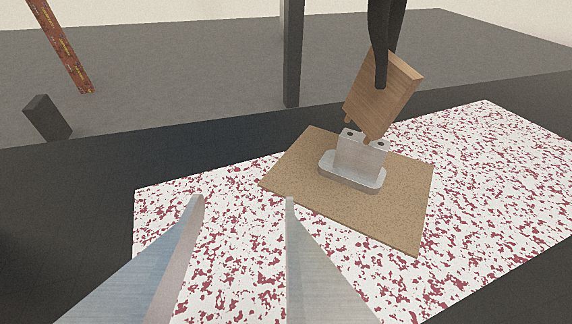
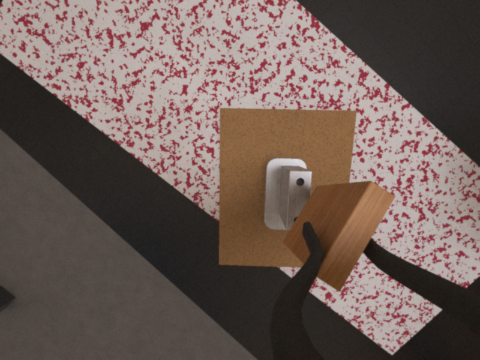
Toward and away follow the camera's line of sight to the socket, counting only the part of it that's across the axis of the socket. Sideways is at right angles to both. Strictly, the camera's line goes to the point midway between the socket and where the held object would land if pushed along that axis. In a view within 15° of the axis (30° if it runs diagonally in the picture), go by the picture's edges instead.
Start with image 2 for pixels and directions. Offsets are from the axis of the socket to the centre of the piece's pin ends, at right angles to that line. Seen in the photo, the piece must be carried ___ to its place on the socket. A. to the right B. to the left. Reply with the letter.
B
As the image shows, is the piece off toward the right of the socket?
Yes
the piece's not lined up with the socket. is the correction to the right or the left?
to the left
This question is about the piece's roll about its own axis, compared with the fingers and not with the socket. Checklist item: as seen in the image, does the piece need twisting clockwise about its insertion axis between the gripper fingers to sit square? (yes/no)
No
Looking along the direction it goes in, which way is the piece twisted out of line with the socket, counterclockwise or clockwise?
It's twisted 31.3° clockwise out of line.
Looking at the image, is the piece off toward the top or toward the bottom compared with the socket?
It's off toward the bottom of the image.
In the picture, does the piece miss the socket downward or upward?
It misses downward in the picture.
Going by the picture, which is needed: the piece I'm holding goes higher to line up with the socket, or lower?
higher
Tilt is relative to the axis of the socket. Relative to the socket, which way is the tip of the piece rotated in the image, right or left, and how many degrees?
Left, 2.7 degrees
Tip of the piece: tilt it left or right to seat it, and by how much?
Right by 2.7°
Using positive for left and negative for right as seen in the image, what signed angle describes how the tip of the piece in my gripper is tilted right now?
2.7°
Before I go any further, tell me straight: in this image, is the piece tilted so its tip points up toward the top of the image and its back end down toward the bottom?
No
